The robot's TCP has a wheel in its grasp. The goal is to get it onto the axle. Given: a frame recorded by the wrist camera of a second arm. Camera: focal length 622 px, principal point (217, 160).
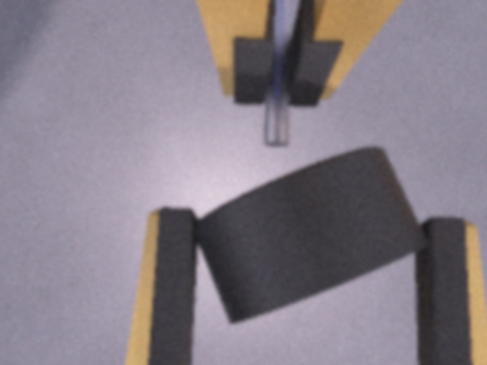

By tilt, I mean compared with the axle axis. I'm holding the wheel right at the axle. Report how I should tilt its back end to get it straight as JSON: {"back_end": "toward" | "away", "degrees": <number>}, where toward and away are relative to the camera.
{"back_end": "toward", "degrees": 4}
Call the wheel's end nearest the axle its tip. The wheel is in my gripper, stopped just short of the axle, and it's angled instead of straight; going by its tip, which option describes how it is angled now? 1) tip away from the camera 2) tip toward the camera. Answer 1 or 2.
2
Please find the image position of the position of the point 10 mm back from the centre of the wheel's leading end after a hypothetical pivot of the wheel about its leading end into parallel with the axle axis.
(285, 238)
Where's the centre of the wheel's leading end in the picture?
(286, 187)
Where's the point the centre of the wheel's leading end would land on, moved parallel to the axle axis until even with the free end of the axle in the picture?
(287, 145)
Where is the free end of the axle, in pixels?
(276, 144)
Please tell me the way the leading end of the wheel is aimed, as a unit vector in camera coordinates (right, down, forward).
[-0.37, -0.91, 0.19]
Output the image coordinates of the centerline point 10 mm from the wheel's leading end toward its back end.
(306, 235)
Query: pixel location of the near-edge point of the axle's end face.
(276, 141)
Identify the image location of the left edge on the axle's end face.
(263, 144)
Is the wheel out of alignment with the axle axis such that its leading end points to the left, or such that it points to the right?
Left
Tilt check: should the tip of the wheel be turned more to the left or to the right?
right
